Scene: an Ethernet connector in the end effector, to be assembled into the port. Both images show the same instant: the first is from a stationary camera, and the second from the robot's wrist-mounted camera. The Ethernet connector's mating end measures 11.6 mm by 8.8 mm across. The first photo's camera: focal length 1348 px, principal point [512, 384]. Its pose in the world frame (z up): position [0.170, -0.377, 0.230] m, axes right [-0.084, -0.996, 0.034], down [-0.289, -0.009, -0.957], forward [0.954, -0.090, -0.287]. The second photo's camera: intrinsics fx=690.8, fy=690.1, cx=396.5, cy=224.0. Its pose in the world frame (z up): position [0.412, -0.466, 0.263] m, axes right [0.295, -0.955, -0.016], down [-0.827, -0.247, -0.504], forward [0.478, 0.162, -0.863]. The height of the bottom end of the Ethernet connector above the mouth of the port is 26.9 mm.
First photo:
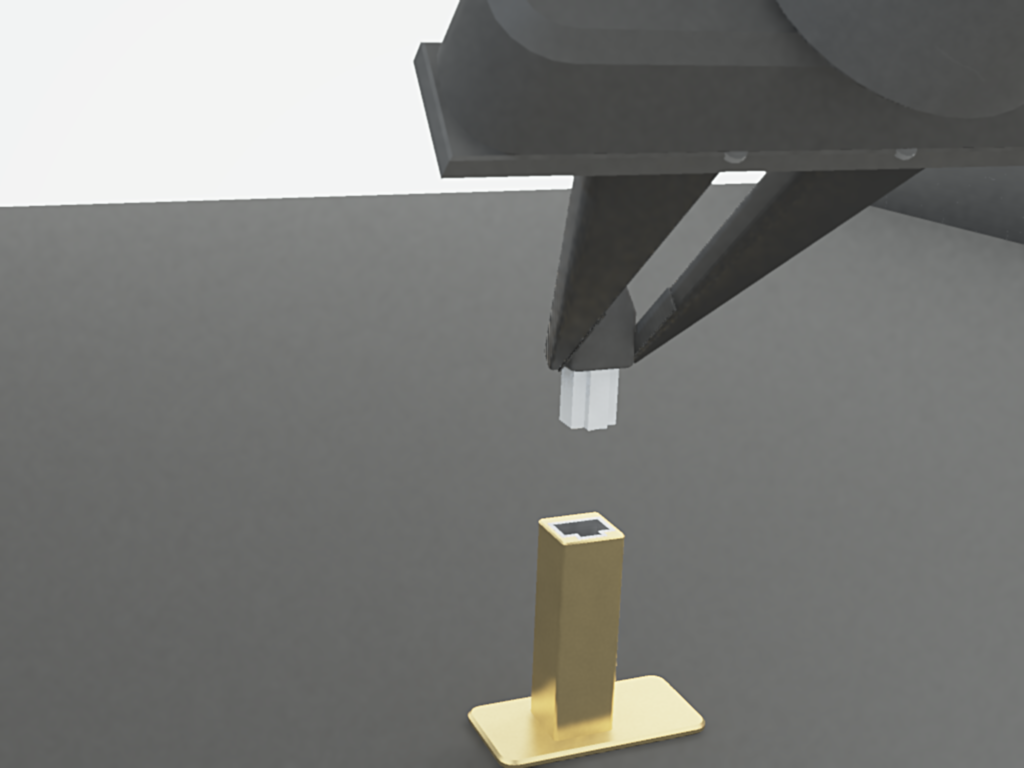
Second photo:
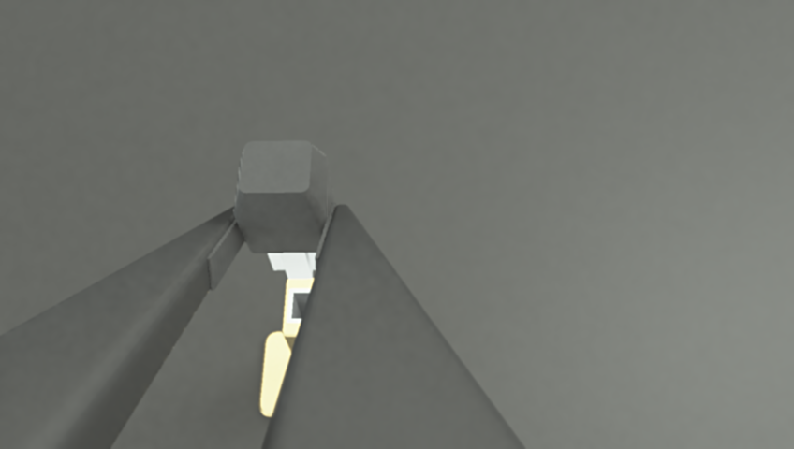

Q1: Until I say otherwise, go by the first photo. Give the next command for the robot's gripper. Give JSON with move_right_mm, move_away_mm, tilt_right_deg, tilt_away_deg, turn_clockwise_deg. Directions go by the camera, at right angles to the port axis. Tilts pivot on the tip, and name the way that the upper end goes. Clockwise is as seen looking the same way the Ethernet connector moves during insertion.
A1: {"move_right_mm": -0.1, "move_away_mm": 0.3, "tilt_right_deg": 0, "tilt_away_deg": 0, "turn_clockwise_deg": 0}
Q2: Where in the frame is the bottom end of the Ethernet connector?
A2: [587, 422]
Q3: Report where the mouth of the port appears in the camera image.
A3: [581, 527]
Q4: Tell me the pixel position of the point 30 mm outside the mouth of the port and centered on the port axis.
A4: [587, 410]
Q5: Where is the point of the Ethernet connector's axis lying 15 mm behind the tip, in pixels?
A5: [590, 362]
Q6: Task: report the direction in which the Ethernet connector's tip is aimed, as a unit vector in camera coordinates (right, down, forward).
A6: [-0.04, 0.96, 0.29]
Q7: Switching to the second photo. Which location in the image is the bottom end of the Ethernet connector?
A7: [302, 256]
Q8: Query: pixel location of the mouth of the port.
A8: [316, 305]
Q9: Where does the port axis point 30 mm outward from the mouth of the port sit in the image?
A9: [300, 248]
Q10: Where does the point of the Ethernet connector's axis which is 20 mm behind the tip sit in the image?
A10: [288, 208]
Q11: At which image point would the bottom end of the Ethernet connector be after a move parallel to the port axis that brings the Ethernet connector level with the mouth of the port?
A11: [316, 306]
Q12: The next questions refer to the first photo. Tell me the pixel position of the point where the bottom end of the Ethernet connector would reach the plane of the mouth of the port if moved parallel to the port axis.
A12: [581, 527]
